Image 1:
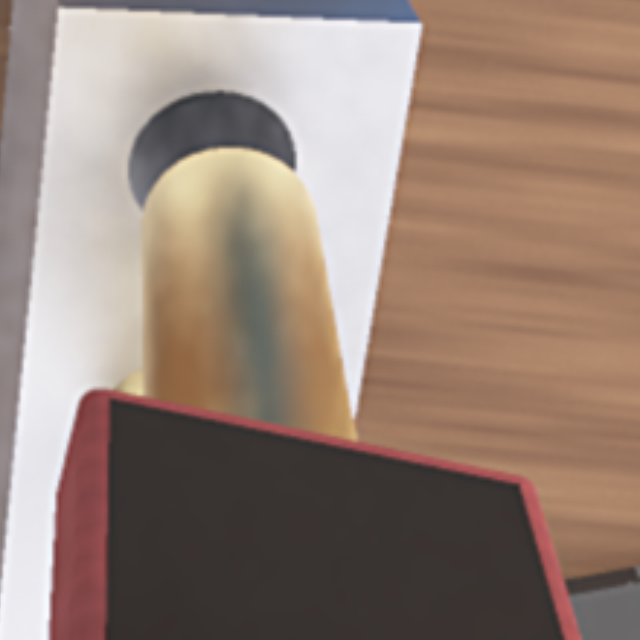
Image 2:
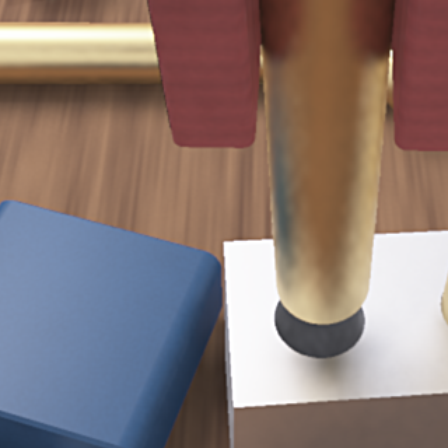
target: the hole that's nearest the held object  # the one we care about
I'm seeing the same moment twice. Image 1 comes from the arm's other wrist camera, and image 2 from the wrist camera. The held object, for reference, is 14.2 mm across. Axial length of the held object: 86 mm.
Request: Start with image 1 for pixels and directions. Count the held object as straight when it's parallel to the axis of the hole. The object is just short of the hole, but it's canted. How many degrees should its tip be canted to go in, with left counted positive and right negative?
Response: +5°
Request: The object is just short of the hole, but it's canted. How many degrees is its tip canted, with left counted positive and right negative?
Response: -5°
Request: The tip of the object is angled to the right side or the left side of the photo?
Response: It is angled to the right side.
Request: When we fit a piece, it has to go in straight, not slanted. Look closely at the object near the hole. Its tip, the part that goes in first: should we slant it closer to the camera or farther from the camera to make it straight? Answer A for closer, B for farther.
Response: A
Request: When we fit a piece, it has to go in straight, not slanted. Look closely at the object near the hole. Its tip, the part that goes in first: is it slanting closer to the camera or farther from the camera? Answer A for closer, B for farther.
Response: B
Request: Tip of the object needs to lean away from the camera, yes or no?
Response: No
